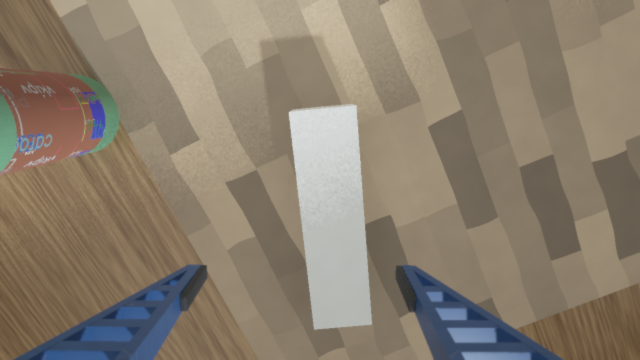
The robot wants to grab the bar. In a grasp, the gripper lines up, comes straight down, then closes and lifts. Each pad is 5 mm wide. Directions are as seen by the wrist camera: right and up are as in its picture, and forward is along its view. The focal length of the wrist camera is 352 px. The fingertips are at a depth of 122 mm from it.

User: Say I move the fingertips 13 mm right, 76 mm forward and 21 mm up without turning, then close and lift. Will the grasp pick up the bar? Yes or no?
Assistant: No
